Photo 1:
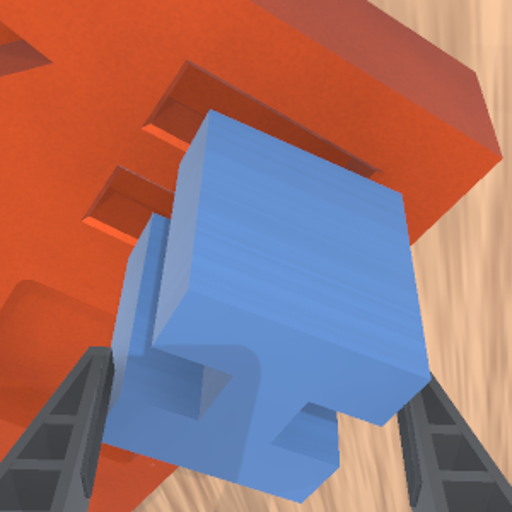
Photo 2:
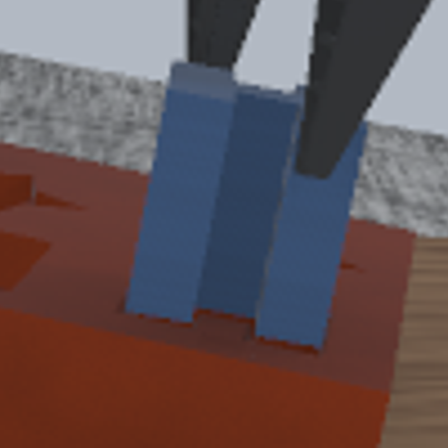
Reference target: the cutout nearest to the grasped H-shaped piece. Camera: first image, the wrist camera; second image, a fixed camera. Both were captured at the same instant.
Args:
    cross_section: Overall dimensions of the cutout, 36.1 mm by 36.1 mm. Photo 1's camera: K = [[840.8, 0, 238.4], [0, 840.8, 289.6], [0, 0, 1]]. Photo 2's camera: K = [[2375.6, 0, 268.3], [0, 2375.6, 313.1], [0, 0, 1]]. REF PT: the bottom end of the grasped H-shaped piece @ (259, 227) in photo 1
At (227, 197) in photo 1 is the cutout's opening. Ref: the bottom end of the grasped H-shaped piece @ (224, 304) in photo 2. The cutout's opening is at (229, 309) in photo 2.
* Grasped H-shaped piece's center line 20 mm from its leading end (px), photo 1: (256, 309)
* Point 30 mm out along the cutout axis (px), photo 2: (261, 153)
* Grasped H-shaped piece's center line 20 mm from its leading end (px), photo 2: (245, 199)
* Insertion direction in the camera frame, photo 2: [-0.20, 0.95, 0.24]
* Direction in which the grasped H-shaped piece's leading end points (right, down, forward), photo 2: [-0.19, 0.95, 0.24]
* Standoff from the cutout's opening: 2.5 mm
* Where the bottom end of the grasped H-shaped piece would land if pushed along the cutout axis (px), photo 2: (221, 317)
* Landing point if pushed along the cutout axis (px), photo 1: (259, 218)

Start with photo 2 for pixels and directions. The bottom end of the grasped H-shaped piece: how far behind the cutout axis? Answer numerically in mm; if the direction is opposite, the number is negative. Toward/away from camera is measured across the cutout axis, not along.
-6.9

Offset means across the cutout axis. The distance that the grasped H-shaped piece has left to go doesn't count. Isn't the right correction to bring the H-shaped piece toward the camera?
No

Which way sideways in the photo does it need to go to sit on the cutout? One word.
right

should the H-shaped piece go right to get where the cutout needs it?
yes

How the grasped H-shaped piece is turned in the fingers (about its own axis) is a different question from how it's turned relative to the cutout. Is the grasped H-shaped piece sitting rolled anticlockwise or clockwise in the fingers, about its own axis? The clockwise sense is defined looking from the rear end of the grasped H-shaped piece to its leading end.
Clockwise

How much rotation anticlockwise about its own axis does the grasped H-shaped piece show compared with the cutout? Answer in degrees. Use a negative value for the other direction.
6.0
